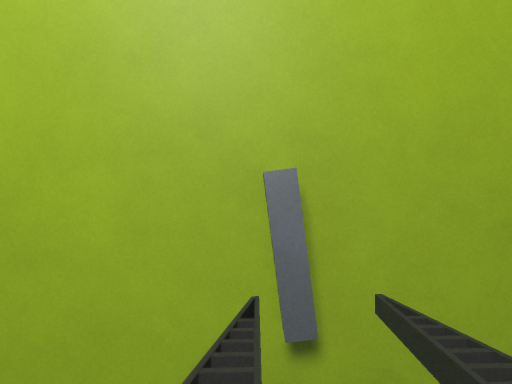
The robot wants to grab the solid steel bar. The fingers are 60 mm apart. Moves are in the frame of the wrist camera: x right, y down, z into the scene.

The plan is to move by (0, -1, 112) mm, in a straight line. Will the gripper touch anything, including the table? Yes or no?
No
